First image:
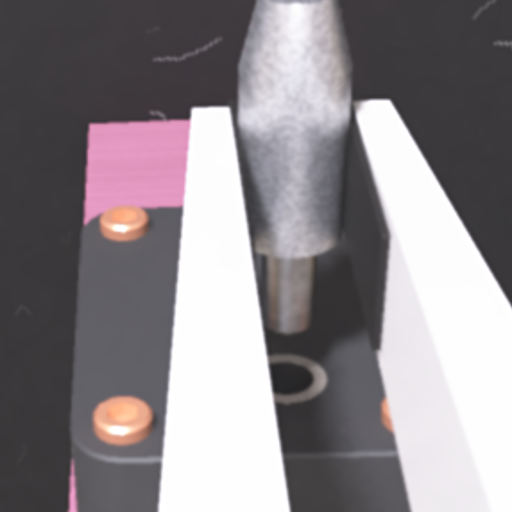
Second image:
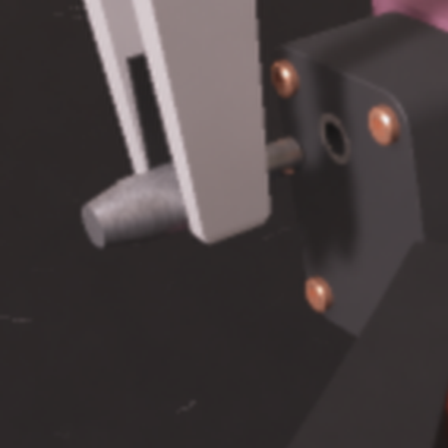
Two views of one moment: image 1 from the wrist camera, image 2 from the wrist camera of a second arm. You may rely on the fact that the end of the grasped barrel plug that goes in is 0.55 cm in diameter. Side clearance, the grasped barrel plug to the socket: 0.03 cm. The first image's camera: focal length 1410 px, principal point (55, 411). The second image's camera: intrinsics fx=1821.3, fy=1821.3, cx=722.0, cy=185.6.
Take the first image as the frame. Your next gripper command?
It's lined up and straight, so guide it straight in.
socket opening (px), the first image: (285, 378)
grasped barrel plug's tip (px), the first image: (287, 324)
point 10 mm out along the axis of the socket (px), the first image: (288, 298)
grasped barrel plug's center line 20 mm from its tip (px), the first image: (292, 147)
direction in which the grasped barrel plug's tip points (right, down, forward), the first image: [0.07, 0.80, 0.60]
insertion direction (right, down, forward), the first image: [0.07, 0.80, 0.60]
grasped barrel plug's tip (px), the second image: (298, 151)
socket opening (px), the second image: (334, 138)
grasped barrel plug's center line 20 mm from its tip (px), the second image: (185, 192)
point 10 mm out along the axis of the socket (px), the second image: (281, 158)
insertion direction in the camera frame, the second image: [0.73, -0.32, 0.61]
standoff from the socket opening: 6.8 mm
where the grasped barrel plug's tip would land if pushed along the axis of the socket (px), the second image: (335, 138)
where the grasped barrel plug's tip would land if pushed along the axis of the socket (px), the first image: (285, 378)
